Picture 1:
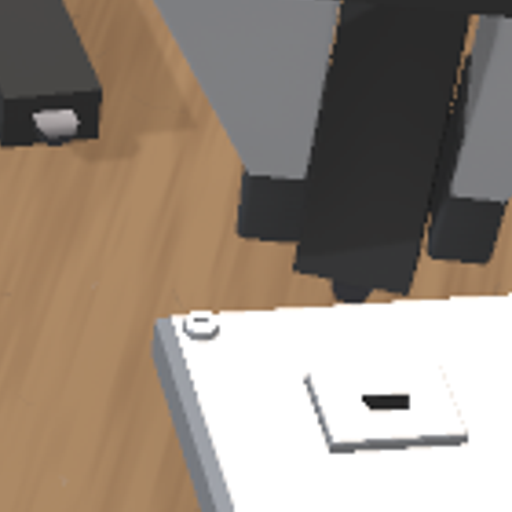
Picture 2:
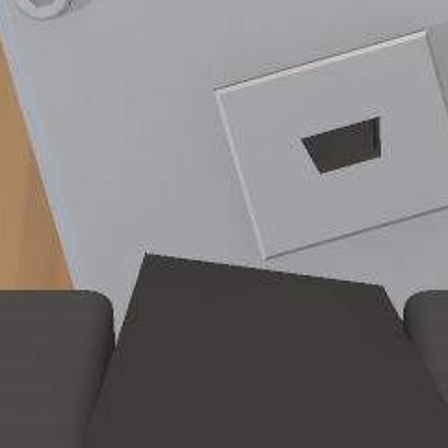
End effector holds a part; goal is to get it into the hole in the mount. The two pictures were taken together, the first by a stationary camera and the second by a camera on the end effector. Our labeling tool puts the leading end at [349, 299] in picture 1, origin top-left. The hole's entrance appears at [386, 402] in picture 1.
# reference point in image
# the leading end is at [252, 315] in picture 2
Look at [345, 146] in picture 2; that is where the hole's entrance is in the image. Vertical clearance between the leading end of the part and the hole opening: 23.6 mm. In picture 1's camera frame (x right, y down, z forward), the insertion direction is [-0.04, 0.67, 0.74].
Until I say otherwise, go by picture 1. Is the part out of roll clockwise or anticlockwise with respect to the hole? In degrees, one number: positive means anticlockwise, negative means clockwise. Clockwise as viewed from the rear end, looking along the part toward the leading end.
-24.2
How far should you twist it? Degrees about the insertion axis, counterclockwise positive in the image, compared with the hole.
+24.2
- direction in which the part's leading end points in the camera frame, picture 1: [-0.07, 0.69, 0.72]
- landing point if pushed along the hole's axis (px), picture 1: [326, 433]
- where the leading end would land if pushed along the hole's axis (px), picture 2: [253, 239]
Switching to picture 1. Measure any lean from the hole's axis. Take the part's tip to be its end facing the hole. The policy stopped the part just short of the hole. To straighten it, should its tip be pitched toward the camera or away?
Its tip should be pitched away from the camera.
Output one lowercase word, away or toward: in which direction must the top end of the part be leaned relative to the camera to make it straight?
toward
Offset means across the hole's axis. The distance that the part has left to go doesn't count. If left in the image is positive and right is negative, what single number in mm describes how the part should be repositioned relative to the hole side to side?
-7.7 mm
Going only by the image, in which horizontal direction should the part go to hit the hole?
Rightward
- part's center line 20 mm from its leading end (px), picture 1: [373, 176]
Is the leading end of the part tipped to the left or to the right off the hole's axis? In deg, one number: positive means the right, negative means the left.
-1.1
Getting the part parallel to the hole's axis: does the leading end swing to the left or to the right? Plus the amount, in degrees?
1.1 degrees right
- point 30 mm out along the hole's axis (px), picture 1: [418, 231]
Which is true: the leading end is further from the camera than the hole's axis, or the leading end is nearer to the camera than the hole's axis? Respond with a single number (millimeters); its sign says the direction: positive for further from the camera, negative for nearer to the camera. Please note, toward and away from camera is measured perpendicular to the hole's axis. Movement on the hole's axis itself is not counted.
-9.0
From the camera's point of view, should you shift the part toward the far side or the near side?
The far side
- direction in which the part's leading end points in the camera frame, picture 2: [-0.03, 0.00, 1.00]
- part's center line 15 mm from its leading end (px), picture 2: [257, 381]
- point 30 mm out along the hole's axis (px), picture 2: [379, 217]
